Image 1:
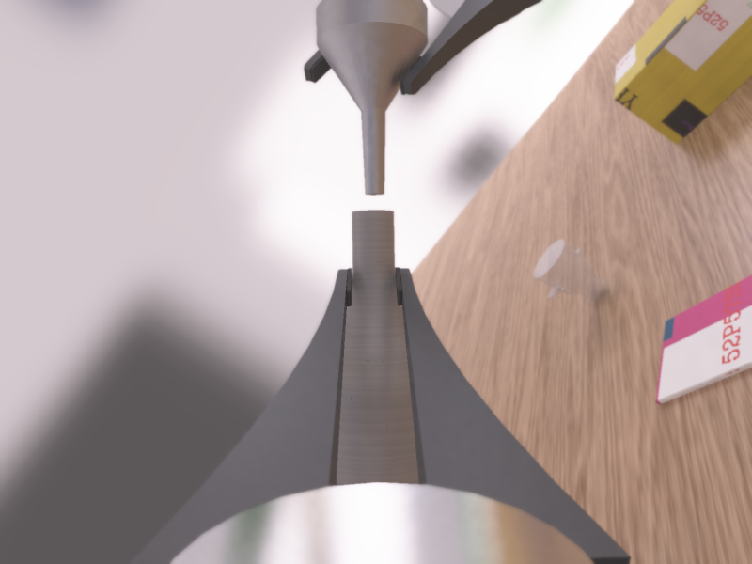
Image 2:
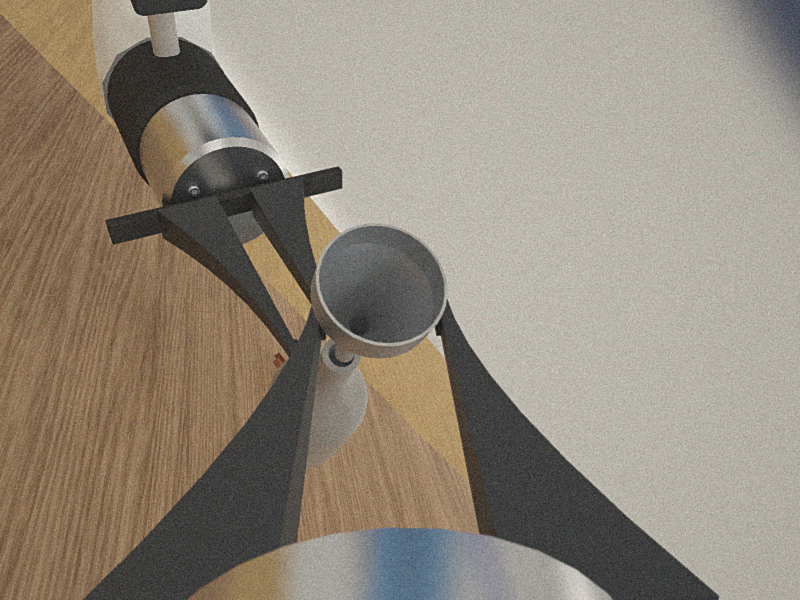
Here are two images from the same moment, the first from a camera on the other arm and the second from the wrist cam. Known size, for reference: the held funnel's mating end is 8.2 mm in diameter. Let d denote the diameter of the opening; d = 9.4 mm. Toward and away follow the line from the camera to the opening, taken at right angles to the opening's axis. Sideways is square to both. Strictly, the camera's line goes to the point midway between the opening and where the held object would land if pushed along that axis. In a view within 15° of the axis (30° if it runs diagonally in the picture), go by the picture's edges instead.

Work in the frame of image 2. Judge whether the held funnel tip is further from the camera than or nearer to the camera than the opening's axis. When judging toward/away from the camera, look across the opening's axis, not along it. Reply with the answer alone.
nearer

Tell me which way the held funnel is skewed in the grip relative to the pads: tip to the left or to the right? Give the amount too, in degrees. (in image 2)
left, 14°
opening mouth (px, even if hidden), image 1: (372, 211)
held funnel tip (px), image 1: (374, 194)
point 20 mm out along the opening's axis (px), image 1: (371, 149)
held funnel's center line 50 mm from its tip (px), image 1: (372, 38)
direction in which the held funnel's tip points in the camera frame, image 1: [0.02, 1.00, 0.02]
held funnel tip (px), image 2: (344, 353)
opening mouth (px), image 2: (341, 354)
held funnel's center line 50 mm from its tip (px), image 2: (376, 294)
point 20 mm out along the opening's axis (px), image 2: (352, 334)
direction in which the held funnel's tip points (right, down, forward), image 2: [-0.26, 0.40, 0.88]
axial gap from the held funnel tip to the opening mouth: 5.8 mm
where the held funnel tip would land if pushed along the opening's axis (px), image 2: (341, 358)
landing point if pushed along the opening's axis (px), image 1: (375, 212)

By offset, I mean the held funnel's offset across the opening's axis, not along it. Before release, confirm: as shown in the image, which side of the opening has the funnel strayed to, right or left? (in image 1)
Right

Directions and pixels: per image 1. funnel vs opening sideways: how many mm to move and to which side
0.8 mm, left
